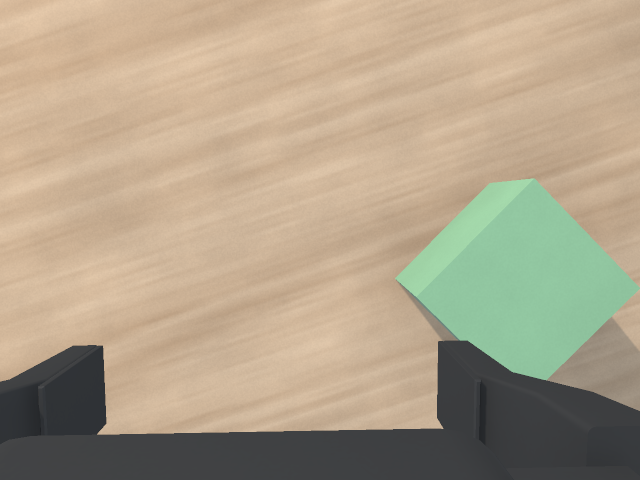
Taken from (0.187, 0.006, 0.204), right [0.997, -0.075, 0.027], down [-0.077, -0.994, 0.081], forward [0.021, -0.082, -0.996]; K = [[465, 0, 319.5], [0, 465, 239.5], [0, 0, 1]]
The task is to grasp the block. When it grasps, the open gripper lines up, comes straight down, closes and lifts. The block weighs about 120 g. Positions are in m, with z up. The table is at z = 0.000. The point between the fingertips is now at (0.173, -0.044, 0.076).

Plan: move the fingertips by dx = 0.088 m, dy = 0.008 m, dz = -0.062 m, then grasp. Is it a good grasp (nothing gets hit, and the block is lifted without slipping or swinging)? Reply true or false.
true
